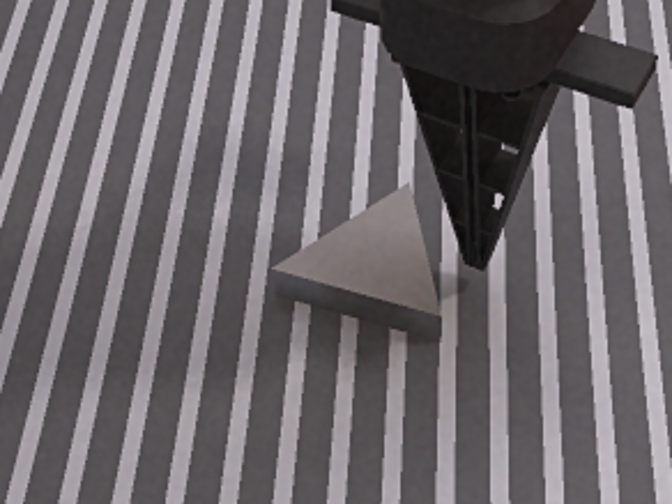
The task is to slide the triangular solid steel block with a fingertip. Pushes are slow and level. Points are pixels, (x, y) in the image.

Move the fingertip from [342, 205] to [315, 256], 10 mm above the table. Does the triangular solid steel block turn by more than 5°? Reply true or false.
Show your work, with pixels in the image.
In the image, it goes mostly down.
The center of mass is at [374, 267].
The push's line passes left of the center of mass.
Pushing down, left of the center of mass, turns it counterclockwise.
Answer: true
